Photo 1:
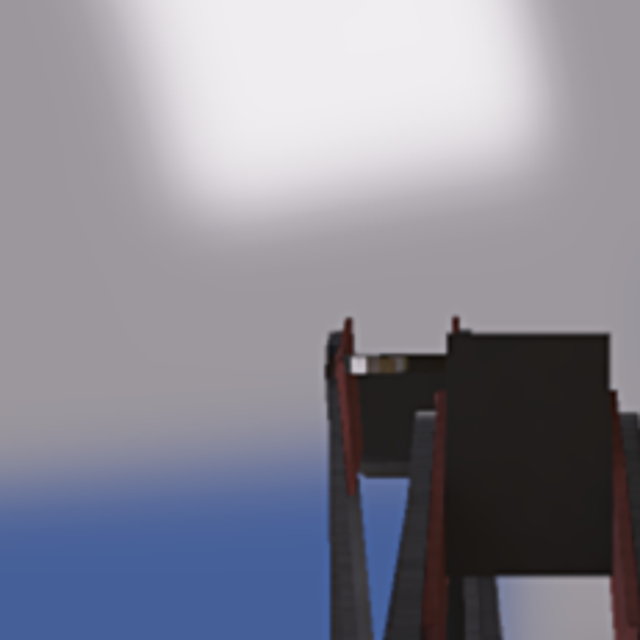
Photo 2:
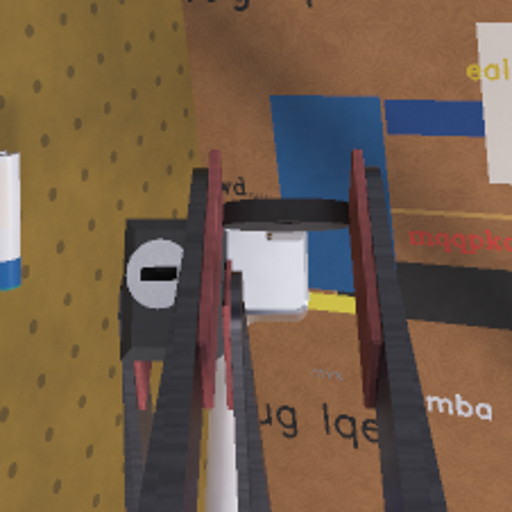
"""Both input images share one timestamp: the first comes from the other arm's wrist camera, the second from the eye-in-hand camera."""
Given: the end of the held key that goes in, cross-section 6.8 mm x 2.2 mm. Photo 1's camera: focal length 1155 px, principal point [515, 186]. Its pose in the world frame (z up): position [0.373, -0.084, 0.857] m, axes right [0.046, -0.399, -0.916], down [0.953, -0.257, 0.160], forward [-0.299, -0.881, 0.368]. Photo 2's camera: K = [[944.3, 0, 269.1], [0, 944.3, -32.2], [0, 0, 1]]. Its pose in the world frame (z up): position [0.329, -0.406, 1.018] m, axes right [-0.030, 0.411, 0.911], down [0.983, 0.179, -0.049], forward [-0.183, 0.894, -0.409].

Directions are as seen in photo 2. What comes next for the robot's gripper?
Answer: Shift the held key 24.1 mm left and 6.8 mm toward the bottom of the picture. Then guide it straight in.
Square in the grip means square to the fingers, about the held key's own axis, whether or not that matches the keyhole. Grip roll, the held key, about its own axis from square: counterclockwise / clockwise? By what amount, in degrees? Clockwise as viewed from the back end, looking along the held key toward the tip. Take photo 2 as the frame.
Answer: 0°
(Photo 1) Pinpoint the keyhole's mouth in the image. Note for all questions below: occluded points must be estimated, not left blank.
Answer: [537, 411]
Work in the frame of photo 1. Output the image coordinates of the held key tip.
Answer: [372, 365]
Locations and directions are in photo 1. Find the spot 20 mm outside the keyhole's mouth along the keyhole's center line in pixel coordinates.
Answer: [534, 405]
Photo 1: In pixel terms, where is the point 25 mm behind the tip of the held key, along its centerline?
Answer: [389, 363]
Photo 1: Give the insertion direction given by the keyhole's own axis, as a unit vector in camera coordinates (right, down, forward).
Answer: [0.00, -0.14, -0.99]
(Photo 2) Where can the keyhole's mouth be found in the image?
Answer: [159, 273]
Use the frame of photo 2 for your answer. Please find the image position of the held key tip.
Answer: [283, 235]
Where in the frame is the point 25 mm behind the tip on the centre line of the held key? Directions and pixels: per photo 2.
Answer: [284, 224]
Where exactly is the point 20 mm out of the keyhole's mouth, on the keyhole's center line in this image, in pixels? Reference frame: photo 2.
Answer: [145, 269]
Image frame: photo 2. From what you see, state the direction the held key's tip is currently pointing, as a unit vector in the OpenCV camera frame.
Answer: [0.00, 0.34, 0.94]
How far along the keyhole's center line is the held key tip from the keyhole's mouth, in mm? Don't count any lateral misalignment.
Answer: Hard to tell from this far: roughly 0 to 16 mm. A closer look would help.
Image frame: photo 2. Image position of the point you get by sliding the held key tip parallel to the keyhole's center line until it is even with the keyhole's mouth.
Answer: [283, 237]
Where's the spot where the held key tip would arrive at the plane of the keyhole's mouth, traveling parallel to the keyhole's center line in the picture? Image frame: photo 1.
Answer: [369, 365]
